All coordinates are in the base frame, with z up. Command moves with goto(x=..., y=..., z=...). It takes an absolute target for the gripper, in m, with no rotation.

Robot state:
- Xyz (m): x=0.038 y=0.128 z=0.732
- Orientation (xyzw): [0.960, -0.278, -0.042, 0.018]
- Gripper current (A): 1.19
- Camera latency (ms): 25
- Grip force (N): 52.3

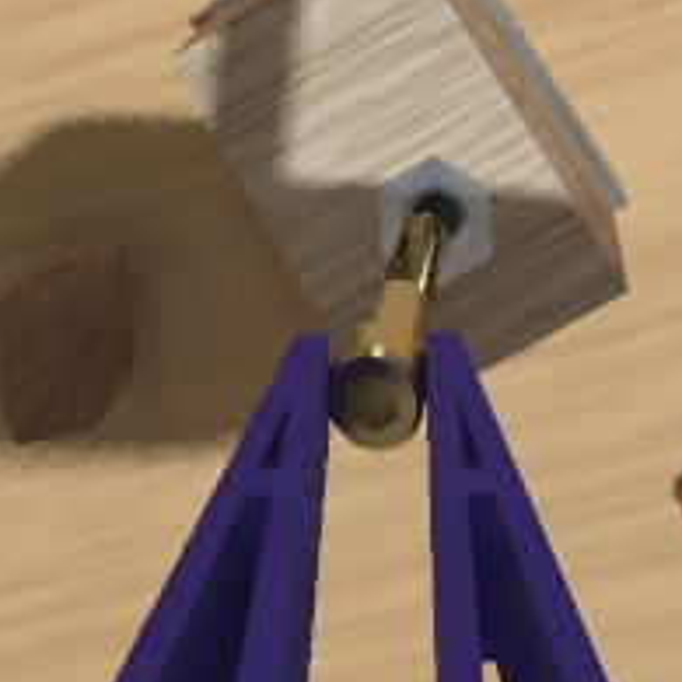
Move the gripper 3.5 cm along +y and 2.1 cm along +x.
goto(x=0.059, y=0.163, z=0.732)
